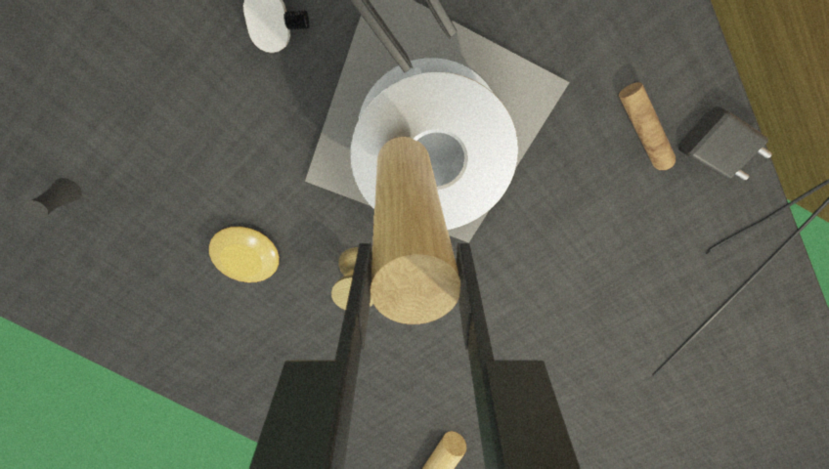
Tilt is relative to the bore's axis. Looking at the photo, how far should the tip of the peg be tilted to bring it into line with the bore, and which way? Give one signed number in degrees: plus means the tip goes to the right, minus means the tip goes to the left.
2°

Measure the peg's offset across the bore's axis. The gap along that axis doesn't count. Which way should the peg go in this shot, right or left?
It should go right.

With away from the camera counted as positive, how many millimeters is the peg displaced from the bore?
-6.8 mm
